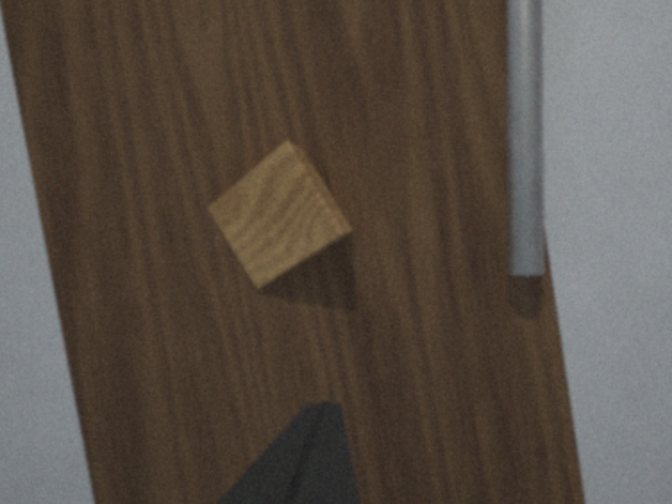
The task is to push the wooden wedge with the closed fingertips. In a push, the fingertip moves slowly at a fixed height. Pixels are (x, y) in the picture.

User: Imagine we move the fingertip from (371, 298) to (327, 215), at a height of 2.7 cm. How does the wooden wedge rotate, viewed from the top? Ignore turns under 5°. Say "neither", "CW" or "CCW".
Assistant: CCW
